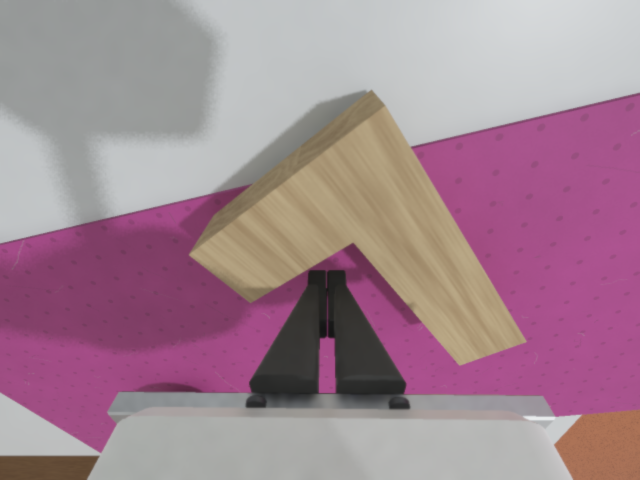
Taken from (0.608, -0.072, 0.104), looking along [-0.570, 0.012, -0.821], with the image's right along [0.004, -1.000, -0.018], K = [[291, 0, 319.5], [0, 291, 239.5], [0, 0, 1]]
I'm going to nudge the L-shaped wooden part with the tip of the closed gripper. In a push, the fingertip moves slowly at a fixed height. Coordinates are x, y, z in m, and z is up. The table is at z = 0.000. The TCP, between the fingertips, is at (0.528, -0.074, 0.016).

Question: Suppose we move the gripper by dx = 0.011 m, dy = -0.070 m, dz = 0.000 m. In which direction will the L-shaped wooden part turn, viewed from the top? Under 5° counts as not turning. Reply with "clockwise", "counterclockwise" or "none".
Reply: counterclockwise
